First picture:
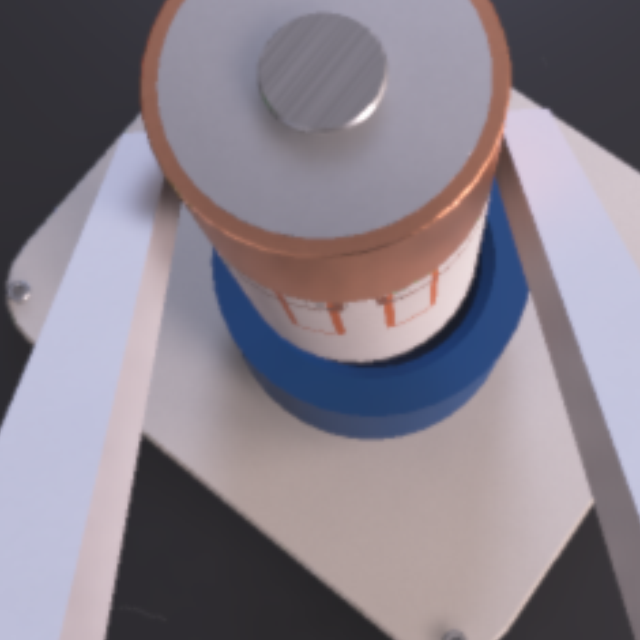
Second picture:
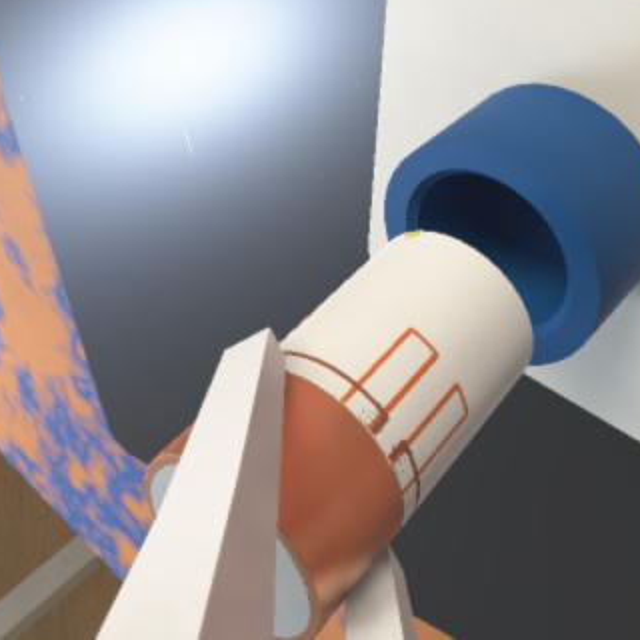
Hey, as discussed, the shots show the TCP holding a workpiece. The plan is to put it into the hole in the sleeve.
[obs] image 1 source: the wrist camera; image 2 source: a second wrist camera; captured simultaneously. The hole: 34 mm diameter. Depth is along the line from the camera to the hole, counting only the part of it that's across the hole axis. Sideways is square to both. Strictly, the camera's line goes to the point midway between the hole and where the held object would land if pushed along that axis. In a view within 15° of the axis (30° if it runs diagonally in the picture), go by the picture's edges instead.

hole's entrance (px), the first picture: [371, 254]
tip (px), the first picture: [356, 242]
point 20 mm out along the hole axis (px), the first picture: [372, 215]
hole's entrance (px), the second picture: [484, 256]
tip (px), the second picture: [452, 309]
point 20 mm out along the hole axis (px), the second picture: [423, 311]
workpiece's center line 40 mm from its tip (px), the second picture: [317, 454]
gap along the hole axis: 1.60 cm
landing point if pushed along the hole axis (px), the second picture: [499, 265]
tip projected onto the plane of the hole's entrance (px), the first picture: [357, 272]

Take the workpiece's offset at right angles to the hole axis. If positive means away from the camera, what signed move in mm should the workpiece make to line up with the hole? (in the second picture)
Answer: +1.5 mm

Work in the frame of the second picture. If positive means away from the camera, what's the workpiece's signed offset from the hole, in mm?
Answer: -1.5 mm

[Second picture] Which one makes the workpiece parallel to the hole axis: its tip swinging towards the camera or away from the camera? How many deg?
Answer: towards, 0.9°

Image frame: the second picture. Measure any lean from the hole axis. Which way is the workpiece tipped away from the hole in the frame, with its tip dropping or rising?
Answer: rising

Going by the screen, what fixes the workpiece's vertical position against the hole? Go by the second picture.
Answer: Bring it higher

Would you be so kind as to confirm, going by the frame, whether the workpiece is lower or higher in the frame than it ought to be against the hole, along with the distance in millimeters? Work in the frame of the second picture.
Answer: Lower, 3.1 mm
